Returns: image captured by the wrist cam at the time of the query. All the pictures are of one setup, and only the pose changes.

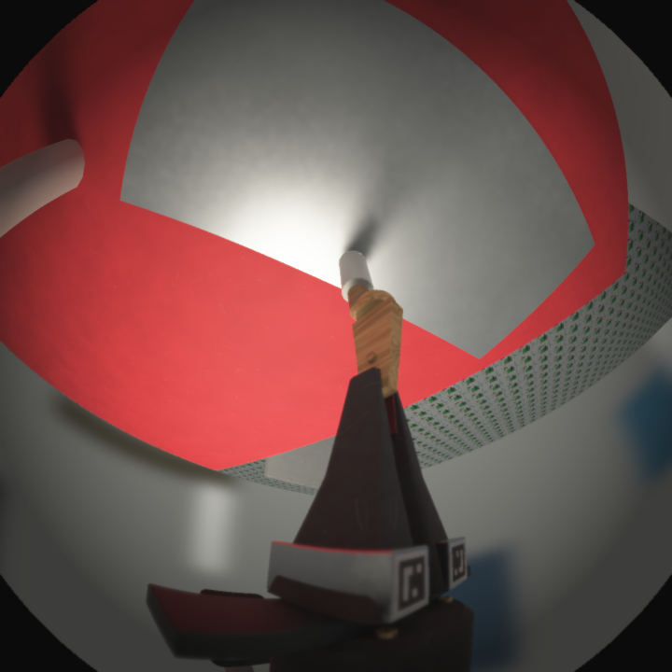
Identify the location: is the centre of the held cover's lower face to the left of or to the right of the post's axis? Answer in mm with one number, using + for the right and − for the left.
+9.1
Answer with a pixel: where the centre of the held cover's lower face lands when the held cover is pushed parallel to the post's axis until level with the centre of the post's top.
(376, 304)
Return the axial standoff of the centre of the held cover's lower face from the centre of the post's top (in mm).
1.9

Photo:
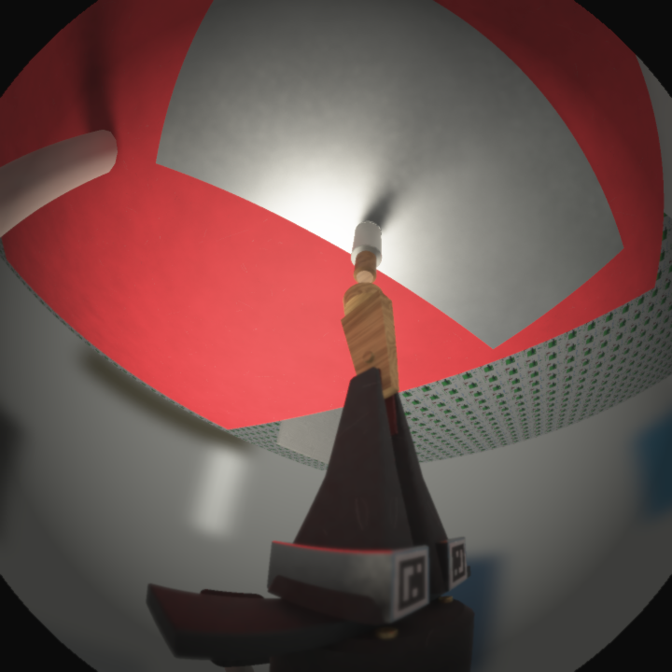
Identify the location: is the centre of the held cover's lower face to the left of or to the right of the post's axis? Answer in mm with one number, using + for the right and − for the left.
+0.2
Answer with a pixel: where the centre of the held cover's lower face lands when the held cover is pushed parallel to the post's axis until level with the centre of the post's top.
(365, 277)
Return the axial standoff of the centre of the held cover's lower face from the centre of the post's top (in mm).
20.2

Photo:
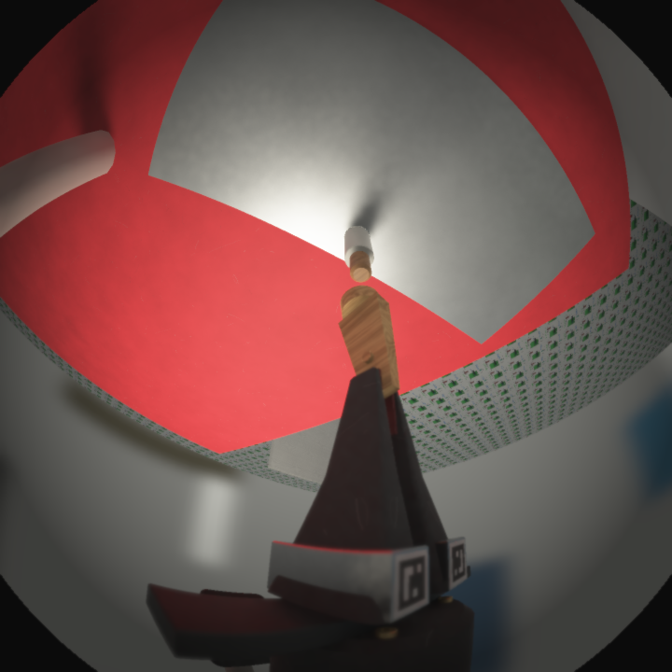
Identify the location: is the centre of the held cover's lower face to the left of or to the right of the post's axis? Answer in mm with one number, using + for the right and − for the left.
-1.9
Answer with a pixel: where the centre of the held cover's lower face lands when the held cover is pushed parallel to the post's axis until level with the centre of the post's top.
(358, 275)
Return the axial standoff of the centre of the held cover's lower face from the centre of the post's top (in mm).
28.5

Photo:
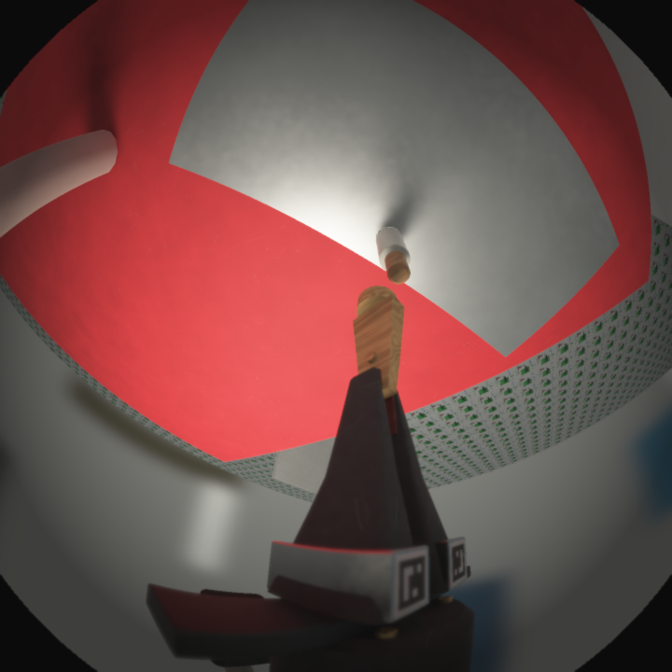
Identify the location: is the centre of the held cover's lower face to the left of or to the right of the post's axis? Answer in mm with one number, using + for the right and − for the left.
-15.2
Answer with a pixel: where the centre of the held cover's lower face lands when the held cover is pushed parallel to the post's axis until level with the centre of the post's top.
(376, 287)
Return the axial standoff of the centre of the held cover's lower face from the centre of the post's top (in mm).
16.9

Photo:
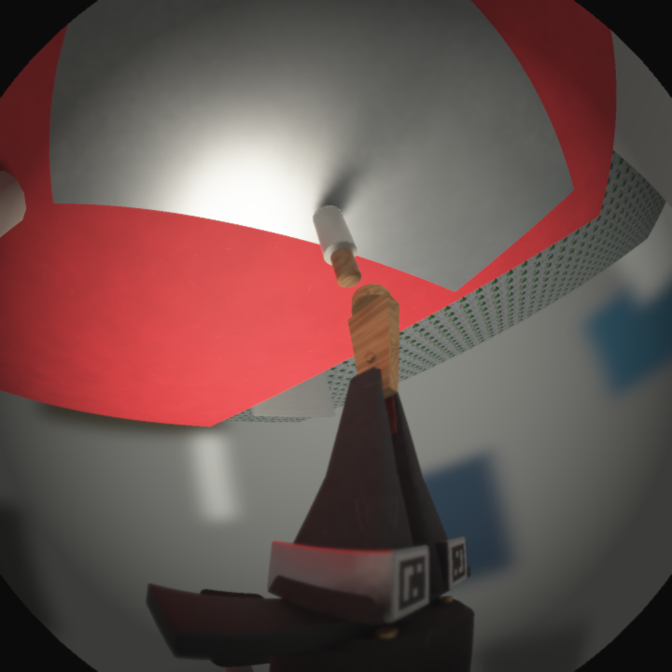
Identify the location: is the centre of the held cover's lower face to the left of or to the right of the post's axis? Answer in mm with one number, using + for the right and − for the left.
+7.6
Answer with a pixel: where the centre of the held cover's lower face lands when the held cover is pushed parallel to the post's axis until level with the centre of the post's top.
(365, 283)
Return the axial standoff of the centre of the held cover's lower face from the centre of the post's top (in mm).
12.5

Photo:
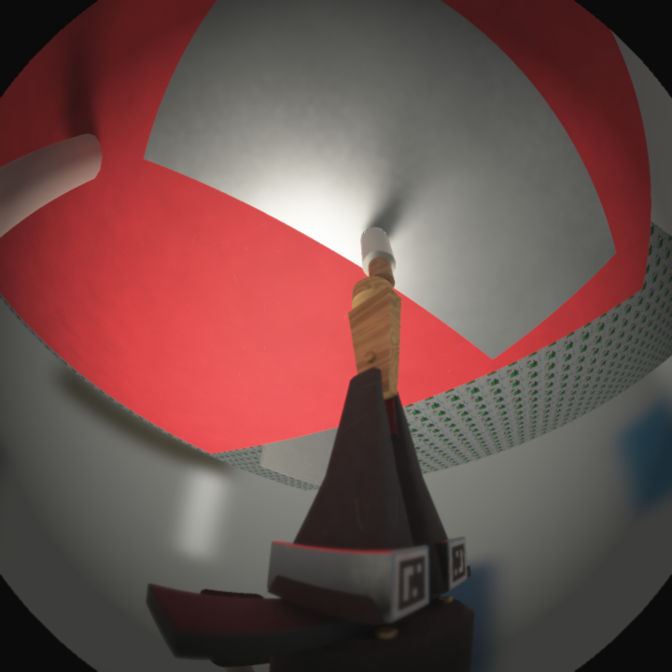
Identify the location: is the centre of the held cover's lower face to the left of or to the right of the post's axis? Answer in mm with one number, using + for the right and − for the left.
-5.9
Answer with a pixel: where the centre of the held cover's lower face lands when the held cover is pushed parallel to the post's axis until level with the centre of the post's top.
(372, 287)
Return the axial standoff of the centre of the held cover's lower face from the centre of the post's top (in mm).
5.3

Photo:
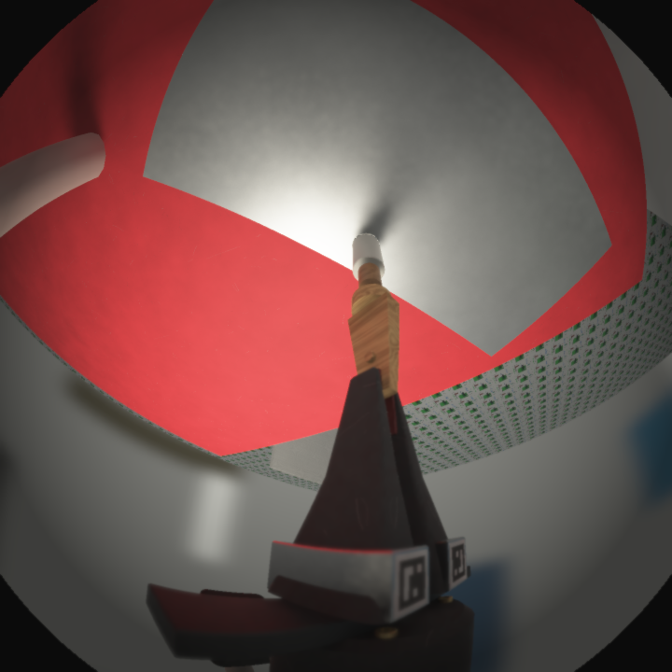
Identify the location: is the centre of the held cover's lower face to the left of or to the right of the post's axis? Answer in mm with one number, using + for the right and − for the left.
0.0
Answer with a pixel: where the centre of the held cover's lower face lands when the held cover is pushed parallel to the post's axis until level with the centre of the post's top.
(370, 290)
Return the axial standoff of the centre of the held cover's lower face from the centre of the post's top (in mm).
9.8

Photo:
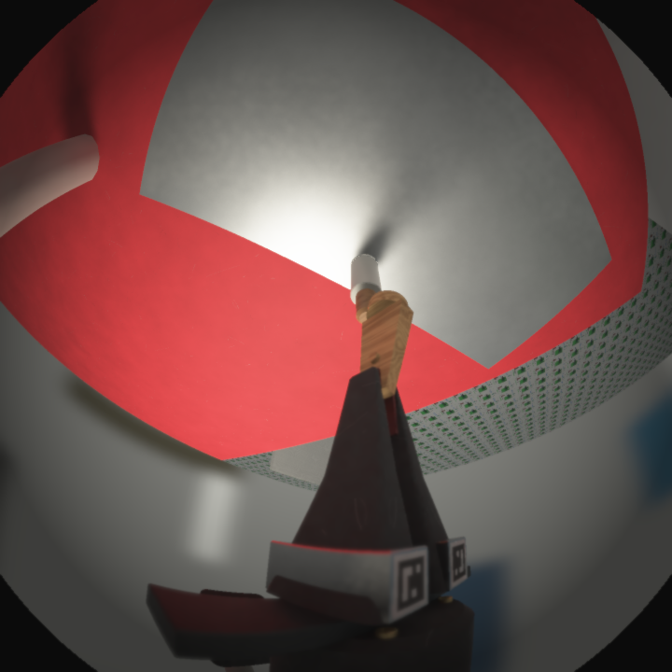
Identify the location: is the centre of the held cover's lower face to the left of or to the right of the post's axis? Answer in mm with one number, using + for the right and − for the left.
+12.7
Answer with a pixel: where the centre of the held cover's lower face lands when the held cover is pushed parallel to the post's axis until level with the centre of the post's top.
(388, 304)
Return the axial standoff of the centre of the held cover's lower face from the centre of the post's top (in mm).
2.3
